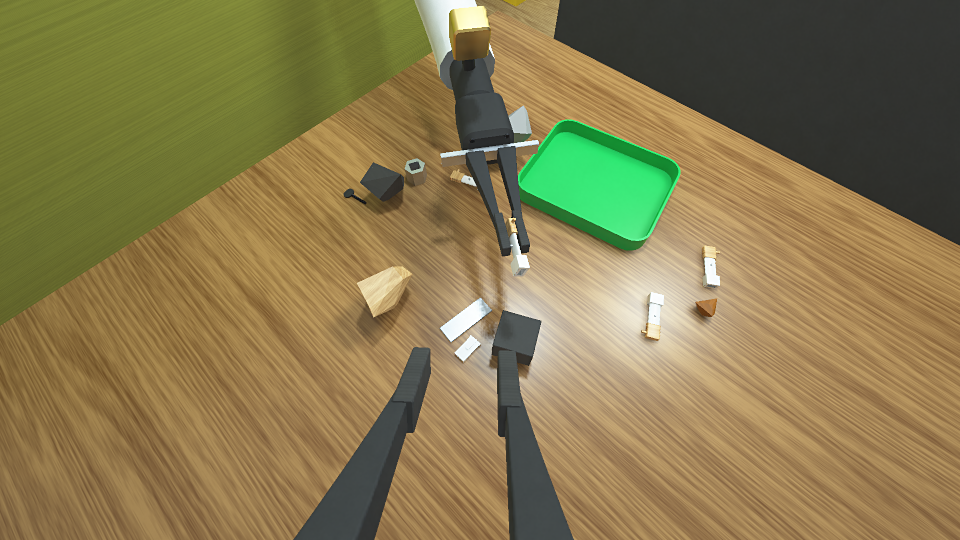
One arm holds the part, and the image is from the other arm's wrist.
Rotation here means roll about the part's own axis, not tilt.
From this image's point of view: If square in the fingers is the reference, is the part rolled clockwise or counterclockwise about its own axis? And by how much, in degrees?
clockwise, 19°
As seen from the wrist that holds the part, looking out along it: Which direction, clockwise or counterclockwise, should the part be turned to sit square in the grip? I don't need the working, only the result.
clockwise
